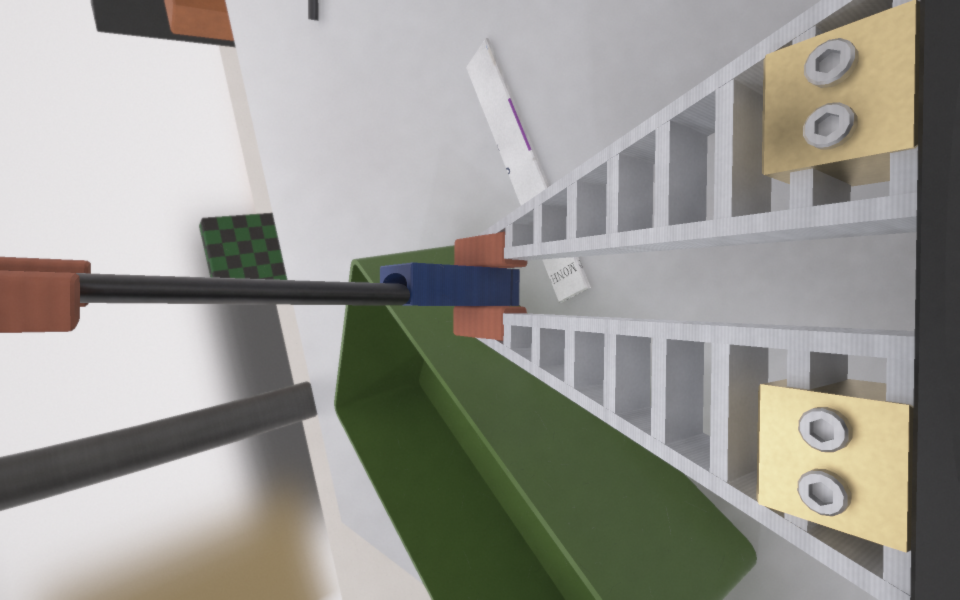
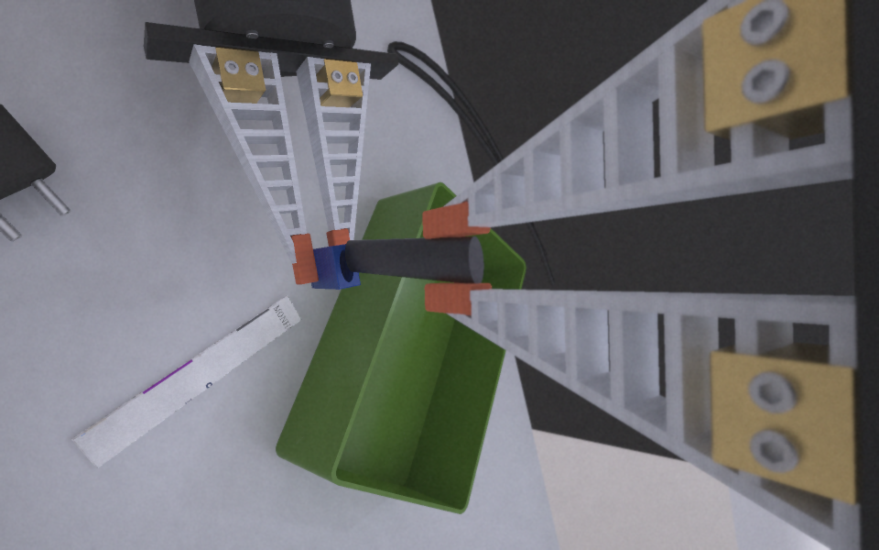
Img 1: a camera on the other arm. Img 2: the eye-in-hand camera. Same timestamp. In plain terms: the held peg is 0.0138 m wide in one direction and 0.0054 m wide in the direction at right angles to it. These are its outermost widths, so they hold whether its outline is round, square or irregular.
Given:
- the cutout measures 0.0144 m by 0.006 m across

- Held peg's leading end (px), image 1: [398, 294]
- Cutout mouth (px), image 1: [394, 284]
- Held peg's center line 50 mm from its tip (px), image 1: [156, 289]
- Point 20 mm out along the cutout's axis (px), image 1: [314, 282]
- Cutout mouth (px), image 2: [346, 265]
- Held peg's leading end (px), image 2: [351, 256]
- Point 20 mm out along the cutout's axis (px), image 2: [367, 264]
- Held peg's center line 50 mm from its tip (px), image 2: [413, 258]
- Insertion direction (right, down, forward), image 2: [-0.58, 0.01, 0.82]
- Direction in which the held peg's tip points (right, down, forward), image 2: [-0.58, -0.05, 0.81]
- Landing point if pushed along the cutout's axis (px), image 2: [350, 256]
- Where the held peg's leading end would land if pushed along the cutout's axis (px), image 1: [400, 294]
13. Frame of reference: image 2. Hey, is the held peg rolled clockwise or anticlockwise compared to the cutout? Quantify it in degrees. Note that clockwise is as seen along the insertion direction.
Clockwise, 1.1°
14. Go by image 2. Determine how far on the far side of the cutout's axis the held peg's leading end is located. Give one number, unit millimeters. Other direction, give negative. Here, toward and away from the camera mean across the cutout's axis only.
2
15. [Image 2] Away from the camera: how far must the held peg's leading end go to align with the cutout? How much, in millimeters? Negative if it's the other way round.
-2
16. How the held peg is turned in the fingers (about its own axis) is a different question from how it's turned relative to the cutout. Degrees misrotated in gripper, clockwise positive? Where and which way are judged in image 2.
-7.4°
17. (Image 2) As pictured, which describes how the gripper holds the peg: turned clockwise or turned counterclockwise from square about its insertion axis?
It's held turned counterclockwise from square.
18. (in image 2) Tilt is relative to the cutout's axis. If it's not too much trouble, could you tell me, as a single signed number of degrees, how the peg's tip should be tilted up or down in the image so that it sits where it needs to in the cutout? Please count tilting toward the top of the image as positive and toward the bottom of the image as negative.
-3.4°
